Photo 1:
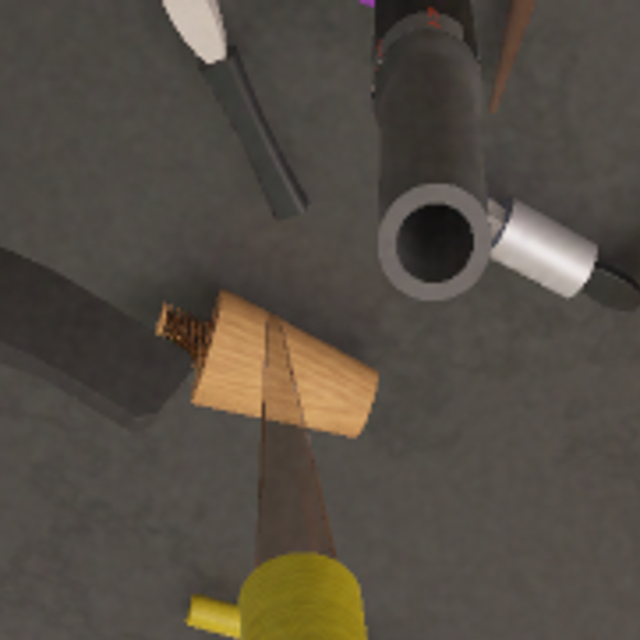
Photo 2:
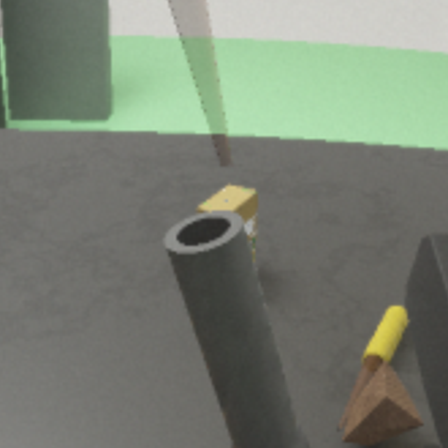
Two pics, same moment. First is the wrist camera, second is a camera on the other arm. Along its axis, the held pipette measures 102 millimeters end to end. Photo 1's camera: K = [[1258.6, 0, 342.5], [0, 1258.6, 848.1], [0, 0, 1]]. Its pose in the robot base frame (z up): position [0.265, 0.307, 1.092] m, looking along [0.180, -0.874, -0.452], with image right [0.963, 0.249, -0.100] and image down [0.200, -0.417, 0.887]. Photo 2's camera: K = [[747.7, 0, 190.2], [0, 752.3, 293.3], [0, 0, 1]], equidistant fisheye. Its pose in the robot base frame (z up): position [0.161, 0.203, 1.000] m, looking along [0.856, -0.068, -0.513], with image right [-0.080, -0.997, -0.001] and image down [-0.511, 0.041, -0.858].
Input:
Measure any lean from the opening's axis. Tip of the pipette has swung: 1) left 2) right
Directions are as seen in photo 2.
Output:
1
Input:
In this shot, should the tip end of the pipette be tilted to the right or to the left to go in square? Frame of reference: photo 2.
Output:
It should be tilted to the right.
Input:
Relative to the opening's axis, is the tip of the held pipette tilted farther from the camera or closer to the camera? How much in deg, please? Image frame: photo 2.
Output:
7.4° closer
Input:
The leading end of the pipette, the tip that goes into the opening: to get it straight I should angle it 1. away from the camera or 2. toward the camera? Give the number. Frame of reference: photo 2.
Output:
1
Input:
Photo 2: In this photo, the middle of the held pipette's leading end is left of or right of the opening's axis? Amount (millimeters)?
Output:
7 mm right
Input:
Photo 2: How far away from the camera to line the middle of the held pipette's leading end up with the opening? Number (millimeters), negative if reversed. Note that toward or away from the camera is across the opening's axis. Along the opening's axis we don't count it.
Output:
20
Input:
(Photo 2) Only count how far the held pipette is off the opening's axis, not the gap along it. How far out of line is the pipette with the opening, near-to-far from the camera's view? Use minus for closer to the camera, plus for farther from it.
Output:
-20 mm
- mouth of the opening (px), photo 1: [434, 244]
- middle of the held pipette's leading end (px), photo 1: [273, 320]
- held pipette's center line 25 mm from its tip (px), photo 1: [284, 432]
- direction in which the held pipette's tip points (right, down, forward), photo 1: [-0.08, -0.79, 0.61]
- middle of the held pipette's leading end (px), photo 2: [226, 164]
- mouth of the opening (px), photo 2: [203, 230]
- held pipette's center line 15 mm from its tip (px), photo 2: [205, 74]
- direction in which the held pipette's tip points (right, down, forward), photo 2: [0.23, 0.89, 0.40]
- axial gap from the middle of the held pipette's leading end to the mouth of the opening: 20 mm
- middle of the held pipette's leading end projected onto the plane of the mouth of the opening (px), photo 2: [256, 270]
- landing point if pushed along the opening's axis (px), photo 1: [282, 255]
